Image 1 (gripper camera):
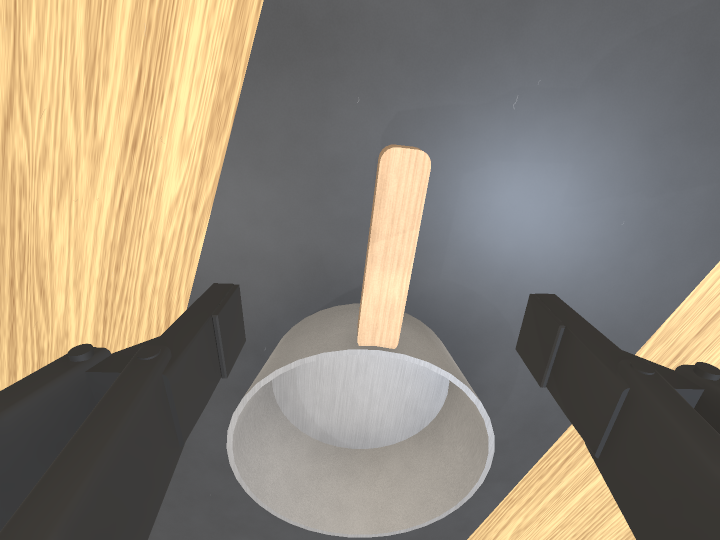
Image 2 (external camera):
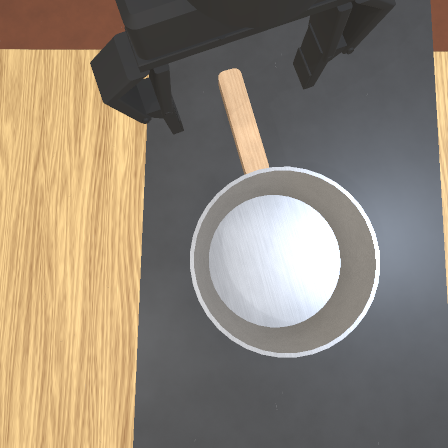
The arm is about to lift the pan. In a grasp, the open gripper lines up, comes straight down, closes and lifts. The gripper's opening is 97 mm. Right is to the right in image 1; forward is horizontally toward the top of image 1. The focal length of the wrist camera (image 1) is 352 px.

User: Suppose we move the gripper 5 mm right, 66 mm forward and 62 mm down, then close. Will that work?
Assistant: No.

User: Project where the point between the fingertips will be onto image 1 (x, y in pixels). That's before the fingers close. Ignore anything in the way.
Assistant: (390, 110)
